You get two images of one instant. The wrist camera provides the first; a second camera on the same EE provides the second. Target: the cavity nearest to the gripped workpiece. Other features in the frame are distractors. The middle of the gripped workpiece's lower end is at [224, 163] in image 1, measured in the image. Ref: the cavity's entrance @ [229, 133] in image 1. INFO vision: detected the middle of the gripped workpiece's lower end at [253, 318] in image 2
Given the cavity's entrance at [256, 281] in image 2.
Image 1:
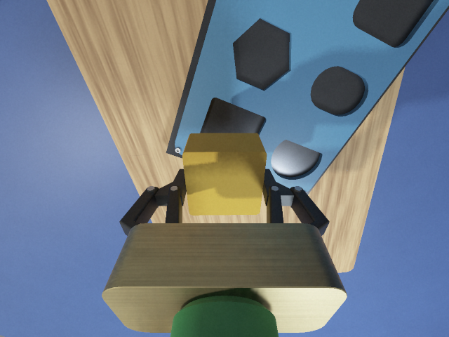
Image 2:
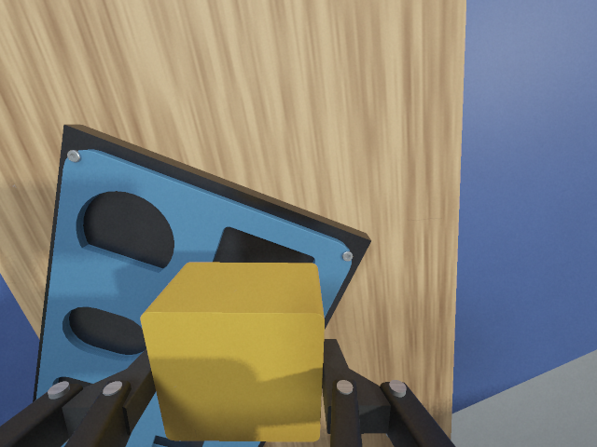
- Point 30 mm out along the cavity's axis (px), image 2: [247, 313]
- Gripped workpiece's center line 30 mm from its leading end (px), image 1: [224, 184]

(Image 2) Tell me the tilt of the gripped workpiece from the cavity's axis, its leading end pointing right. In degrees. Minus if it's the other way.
1
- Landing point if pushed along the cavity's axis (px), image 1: [224, 142]
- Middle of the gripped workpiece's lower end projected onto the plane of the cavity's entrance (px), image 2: [264, 268]
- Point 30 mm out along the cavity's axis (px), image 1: [230, 146]

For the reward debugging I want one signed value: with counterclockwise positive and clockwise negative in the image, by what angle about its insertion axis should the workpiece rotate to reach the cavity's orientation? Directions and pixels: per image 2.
-22°

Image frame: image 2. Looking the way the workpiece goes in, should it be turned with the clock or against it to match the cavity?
With it

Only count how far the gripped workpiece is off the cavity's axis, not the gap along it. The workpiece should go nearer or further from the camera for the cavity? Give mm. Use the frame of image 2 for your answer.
Further, 10.1 mm.

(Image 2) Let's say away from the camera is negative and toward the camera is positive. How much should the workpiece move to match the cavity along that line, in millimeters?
-10.1 mm
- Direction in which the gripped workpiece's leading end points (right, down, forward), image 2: [0.01, -0.32, 0.95]
